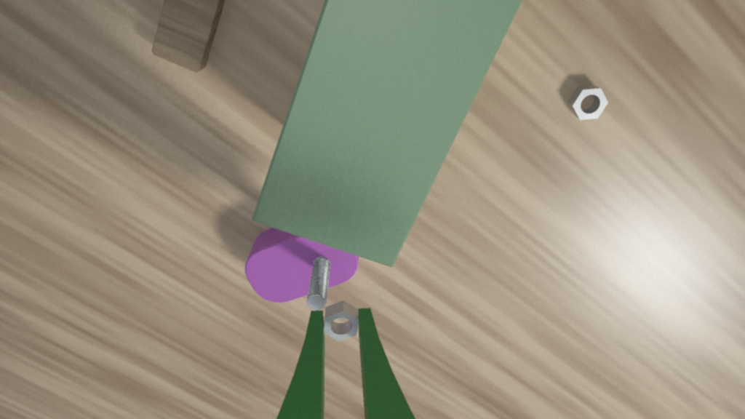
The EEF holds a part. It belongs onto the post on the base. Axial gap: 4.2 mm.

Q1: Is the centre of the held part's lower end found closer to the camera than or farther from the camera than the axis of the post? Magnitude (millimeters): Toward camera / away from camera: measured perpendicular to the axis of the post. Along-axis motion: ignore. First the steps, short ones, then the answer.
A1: Leading end at [340, 314], post at [316, 302]
Gap along the axis ≈ 4.2 mm
Pushed straight on, it lands at [341, 306]
Its miss has a component of 0.9 px farther from the camera
Scale that way ≈ 2.71 px/mm
Offset = 0.9 / 2.71 = 0.3 mm
Answer: farther, 0.3 mm

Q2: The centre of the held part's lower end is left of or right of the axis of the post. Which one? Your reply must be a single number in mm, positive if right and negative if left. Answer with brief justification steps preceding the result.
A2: Leading end at [340, 314], post at [316, 302]
Gap along the axis ≈ 4.2 mm
Pushed straight on, it lands at [341, 306]
Its miss has a component of 25.4 px right
Scale that way ≈ 3.32 px/mm
Offset = 25.4 / 3.32 = 7.7 mm
Answer: 7.7

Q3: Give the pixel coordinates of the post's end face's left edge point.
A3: [306, 301]

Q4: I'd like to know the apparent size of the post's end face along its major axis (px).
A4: 19 px

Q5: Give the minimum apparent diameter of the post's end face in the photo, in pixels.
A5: 16 px

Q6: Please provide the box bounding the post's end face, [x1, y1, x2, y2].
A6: [306, 294, 325, 310]

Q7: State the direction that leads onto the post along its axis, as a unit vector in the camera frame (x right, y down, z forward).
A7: [-0.01, -0.43, 0.90]

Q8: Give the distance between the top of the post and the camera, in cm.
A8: 15.7 cm

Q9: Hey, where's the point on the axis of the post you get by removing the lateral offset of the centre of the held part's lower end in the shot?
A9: [315, 311]
